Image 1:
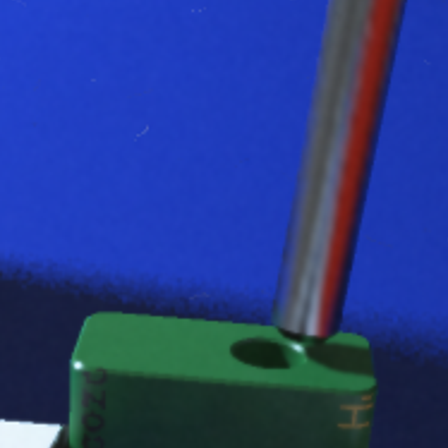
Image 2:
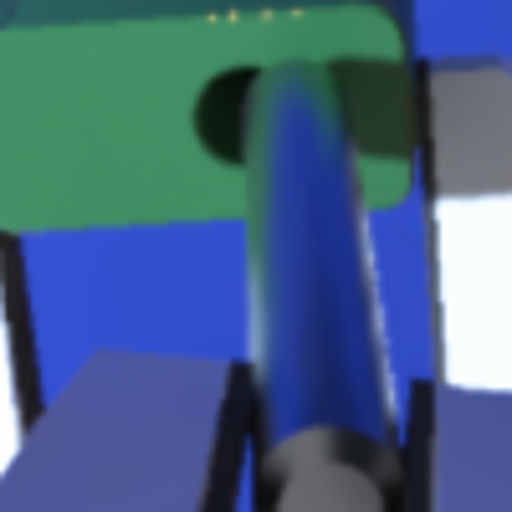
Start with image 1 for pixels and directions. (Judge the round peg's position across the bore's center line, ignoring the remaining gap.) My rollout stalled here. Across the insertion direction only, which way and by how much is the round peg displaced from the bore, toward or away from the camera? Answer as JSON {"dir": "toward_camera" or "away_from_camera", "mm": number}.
{"dir": "away_from_camera", "mm": 1.7}
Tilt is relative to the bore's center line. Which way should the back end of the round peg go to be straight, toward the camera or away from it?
Toward the camera, by 7°.
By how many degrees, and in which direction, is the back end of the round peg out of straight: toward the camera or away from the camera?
7°, away from the camera
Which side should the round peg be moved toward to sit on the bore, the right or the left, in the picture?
left
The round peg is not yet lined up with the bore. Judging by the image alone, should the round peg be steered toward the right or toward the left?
Toward the left
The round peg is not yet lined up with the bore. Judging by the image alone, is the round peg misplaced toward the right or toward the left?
Toward the right
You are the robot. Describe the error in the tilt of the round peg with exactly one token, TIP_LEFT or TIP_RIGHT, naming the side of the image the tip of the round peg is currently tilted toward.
TIP_LEFT
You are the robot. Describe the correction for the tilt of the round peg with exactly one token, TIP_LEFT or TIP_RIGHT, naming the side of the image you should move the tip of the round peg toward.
TIP_RIGHT
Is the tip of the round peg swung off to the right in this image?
No.
